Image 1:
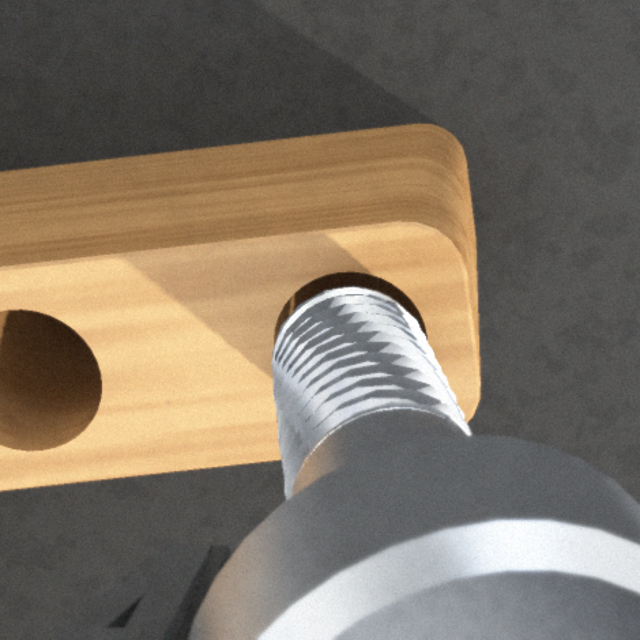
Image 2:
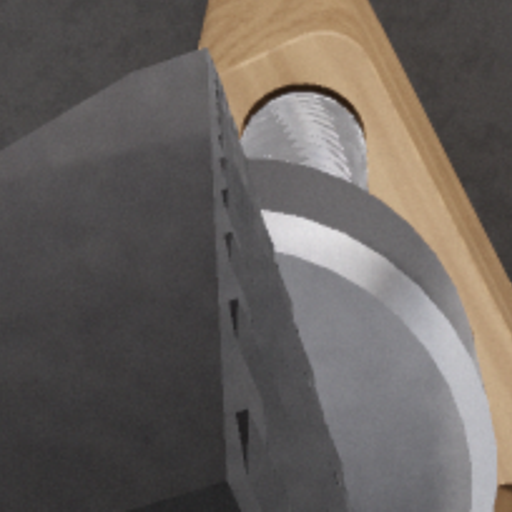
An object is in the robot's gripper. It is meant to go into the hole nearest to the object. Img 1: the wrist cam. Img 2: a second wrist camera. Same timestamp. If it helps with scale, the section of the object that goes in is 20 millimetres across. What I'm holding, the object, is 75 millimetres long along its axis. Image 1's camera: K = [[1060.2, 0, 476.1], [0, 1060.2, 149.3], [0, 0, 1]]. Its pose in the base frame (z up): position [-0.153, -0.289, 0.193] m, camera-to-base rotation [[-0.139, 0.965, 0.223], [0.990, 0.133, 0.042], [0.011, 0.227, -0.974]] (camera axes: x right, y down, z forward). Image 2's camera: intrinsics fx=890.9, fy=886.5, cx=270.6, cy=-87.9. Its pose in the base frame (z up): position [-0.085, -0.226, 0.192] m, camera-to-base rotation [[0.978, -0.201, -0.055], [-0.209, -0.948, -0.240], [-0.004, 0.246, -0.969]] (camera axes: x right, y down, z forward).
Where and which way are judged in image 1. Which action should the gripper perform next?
Swing the object's back end 12 deg left and 5 deg farther from the camera, pivoting on its leading end. Then push it straight in.
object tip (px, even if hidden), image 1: x=348, y=356
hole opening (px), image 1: x=350, y=344
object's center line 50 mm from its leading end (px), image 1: x=417, y=584
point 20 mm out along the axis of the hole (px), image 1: x=332, y=416
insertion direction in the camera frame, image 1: [-0.01, -0.23, 0.97]
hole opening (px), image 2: x=302, y=141
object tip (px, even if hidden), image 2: x=304, y=151
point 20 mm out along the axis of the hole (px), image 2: x=307, y=212
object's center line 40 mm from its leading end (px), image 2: x=280, y=263
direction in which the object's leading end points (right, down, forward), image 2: [0.10, -0.05, 0.99]
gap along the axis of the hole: 3.4 mm
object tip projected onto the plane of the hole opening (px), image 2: x=303, y=140
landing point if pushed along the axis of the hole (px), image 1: x=350, y=346
